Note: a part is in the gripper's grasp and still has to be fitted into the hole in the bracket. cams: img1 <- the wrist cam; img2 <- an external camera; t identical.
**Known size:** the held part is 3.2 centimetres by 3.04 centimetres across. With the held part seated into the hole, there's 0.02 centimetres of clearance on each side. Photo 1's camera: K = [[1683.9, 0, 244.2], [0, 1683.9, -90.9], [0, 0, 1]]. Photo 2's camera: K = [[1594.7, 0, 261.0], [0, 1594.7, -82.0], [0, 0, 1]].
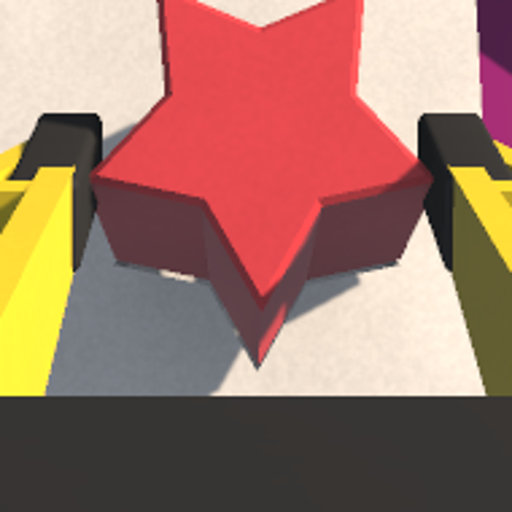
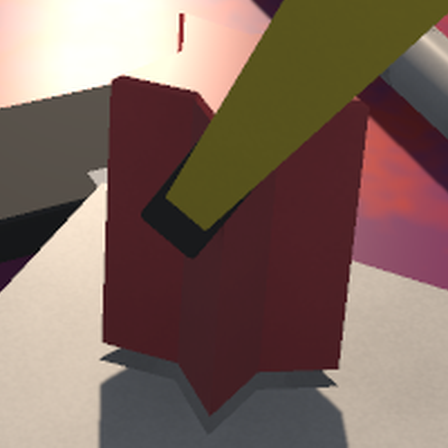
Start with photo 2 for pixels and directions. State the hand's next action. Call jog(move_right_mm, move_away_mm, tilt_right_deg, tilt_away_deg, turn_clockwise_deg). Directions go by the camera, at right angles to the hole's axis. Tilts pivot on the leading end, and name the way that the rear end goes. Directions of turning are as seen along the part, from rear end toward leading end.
jog(0.0, -0.1, 0, 0, 0)

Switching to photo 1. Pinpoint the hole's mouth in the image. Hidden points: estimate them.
x=256, y=218

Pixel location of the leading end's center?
x=257, y=214

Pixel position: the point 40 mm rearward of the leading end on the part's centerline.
x=260, y=129

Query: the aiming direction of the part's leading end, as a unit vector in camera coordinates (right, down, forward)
[0.00, 0.37, 0.93]

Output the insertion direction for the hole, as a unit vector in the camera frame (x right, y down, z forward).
[0.00, 0.37, 0.93]

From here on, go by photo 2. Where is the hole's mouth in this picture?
x=222, y=346

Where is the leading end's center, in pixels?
x=223, y=334

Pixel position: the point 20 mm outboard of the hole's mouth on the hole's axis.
x=231, y=227

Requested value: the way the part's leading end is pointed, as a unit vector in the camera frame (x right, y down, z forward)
[-0.07, 0.90, 0.42]

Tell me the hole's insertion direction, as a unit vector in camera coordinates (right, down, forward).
[-0.07, 0.90, 0.42]

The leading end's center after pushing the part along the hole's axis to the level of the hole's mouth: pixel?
x=222, y=346

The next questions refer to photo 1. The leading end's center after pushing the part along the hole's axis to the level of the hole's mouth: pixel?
x=257, y=218
